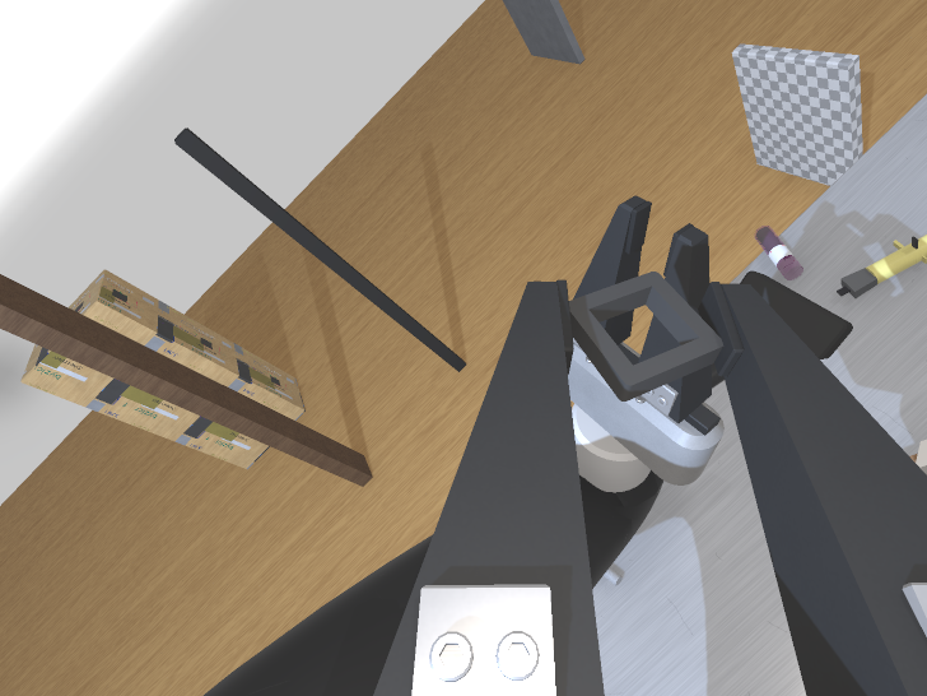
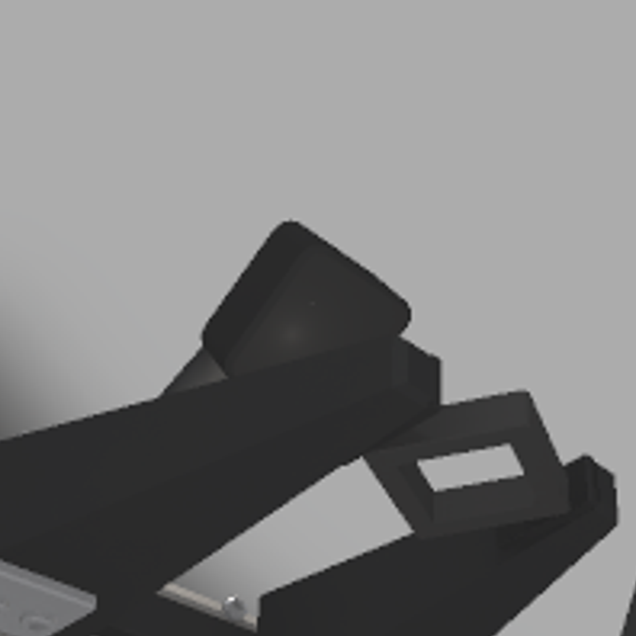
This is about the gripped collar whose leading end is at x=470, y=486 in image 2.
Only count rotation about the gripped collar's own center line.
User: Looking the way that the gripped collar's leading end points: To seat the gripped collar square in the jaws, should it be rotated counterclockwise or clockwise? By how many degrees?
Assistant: 26° clockwise

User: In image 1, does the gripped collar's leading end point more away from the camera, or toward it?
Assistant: Away

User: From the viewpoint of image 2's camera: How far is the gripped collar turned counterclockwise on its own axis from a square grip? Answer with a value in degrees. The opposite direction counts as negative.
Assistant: -26

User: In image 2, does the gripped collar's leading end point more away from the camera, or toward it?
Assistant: Toward
